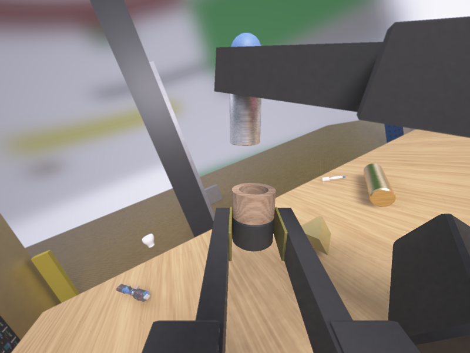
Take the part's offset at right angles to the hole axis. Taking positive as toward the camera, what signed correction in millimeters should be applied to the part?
+3.7 mm
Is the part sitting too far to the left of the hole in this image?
Yes
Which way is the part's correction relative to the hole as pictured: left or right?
Right
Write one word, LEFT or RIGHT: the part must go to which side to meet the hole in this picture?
RIGHT
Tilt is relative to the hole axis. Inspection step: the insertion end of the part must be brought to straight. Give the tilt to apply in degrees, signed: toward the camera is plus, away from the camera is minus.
6°
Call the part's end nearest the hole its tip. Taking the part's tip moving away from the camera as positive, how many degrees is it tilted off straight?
6°
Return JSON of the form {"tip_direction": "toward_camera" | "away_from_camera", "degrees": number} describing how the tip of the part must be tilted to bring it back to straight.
{"tip_direction": "toward_camera", "degrees": 6}
